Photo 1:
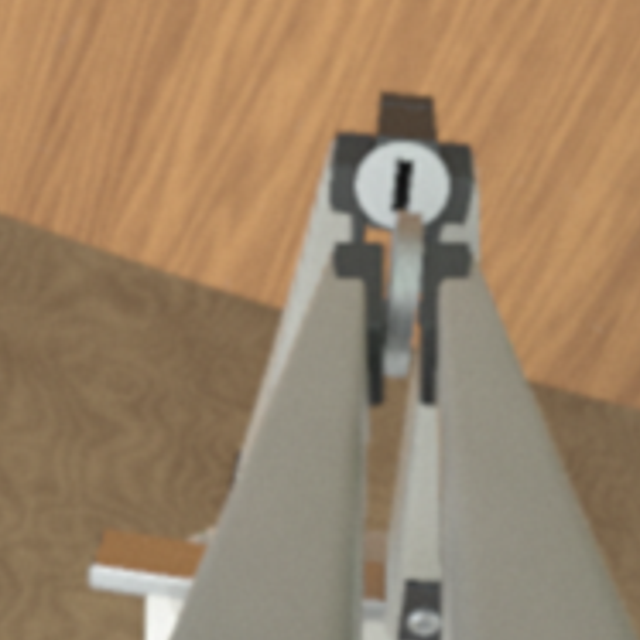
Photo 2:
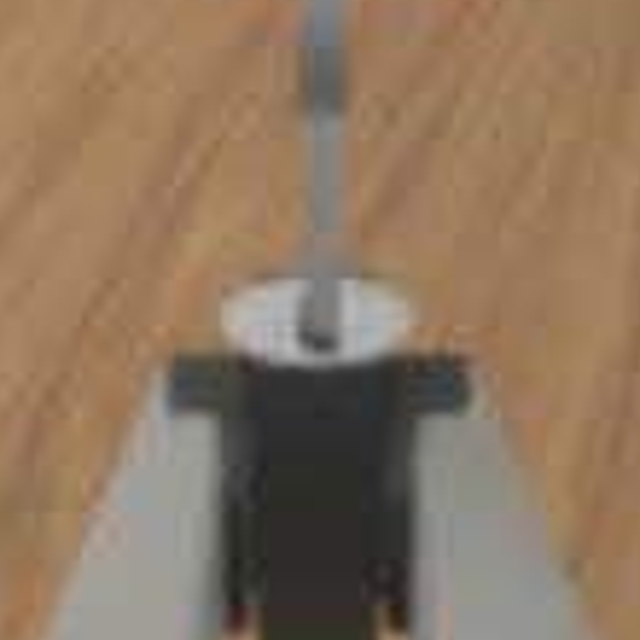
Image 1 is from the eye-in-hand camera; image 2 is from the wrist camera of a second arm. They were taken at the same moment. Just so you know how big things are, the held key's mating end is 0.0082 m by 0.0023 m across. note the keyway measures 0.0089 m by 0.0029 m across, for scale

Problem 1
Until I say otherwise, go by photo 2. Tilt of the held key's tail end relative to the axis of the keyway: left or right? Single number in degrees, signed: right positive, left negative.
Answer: 0

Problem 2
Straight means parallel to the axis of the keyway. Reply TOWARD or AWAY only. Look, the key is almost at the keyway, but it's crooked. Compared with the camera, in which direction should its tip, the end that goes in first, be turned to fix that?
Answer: AWAY

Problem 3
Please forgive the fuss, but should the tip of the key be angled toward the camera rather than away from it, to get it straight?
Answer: No

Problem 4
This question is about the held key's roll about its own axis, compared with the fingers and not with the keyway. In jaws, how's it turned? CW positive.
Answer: +6°

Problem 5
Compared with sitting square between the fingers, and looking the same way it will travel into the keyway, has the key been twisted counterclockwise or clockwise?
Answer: clockwise

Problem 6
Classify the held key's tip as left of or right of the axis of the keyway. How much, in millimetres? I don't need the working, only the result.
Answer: right, 0.4 mm

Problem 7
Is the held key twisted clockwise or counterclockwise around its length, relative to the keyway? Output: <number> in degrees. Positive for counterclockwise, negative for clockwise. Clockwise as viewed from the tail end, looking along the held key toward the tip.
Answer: 0

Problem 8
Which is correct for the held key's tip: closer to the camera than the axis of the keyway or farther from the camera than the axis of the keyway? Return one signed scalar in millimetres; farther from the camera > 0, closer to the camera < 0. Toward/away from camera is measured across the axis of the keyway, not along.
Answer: -7.1

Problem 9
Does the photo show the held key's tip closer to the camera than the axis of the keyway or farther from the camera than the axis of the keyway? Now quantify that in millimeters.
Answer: closer, 7.1 mm

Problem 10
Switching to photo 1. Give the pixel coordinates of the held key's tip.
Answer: (400, 230)

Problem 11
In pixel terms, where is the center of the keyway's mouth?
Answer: (402, 186)

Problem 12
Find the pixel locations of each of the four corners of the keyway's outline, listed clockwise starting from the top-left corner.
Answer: (396, 158), (414, 160), (408, 213), (390, 211)

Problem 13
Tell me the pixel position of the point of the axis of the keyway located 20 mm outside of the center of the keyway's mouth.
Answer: (402, 231)

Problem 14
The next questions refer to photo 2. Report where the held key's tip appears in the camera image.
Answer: (323, 348)

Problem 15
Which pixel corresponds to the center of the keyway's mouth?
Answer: (317, 319)

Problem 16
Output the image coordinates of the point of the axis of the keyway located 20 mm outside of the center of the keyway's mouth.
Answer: (317, 69)

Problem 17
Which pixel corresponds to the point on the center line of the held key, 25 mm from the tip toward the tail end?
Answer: (323, 12)

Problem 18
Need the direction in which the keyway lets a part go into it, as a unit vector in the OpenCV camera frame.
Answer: [0.00, 0.98, 0.21]

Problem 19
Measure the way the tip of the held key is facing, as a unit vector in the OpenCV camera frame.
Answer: [0.00, 0.99, 0.15]

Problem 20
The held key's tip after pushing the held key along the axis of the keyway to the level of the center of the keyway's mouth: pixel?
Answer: (323, 363)

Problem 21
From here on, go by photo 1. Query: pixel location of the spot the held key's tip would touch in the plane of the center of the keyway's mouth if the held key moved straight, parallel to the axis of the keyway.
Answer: (400, 228)
